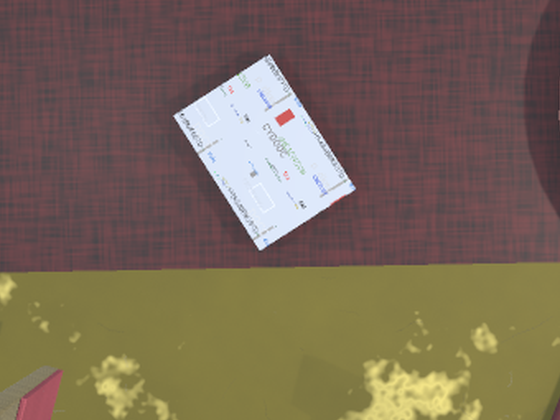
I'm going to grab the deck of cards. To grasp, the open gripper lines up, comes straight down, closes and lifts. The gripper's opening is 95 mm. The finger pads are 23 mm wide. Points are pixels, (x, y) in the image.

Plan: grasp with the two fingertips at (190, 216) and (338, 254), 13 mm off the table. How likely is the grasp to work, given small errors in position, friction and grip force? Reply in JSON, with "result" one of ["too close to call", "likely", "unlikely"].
{"result": "unlikely"}
